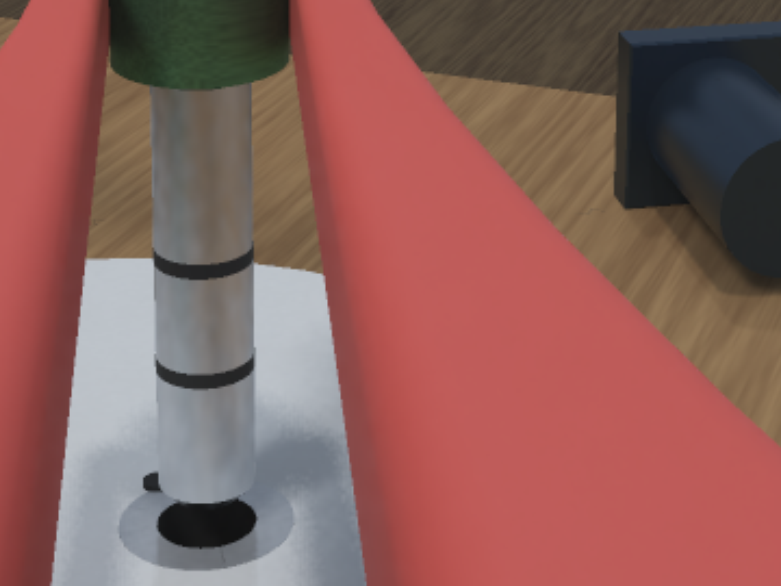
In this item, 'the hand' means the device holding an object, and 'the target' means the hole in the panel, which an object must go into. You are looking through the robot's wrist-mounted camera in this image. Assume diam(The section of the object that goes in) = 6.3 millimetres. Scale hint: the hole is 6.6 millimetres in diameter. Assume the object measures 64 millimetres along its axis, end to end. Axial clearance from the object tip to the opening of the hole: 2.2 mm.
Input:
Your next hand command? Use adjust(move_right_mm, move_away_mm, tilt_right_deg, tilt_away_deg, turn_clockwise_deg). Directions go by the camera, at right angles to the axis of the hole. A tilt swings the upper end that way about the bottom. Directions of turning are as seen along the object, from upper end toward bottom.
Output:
adjust(-0.1, 0.0, 0, 0, 0)
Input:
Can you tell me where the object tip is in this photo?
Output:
(207, 491)
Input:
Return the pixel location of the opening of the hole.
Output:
(206, 521)
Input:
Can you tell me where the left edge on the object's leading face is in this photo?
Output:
(173, 493)
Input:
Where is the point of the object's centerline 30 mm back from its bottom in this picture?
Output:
(200, 58)
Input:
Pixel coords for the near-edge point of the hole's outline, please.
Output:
(207, 549)
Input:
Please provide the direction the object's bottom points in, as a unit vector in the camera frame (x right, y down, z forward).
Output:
[-0.02, 0.98, 0.22]
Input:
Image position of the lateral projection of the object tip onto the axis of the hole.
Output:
(206, 491)
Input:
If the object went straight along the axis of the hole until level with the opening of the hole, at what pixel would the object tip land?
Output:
(207, 522)
